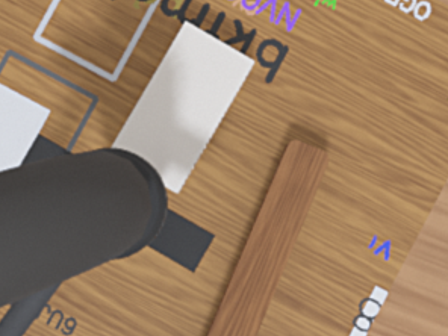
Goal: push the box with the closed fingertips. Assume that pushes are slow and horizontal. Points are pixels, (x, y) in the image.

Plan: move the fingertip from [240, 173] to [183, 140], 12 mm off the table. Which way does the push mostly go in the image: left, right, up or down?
left

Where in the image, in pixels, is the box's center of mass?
[182, 109]

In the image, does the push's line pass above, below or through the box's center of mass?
Below it

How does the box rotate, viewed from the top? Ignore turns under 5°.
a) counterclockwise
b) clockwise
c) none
b
